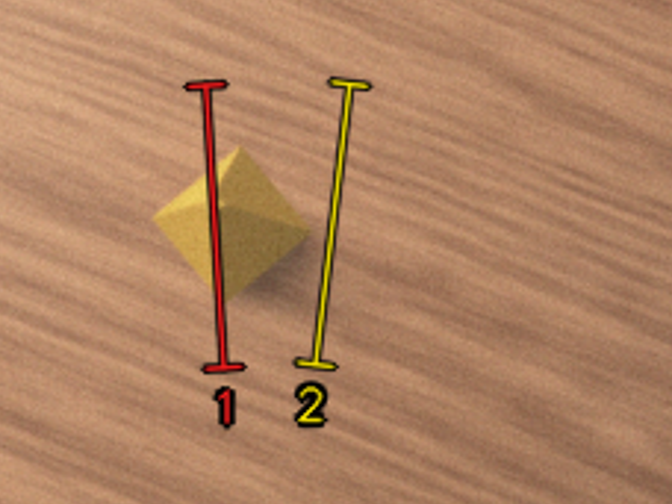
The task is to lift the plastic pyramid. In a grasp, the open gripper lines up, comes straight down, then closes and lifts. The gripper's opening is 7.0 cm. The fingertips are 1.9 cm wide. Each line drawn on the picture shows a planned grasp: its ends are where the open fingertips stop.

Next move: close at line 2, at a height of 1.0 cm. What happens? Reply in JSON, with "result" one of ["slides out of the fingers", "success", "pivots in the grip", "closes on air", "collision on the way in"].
{"result": "closes on air"}
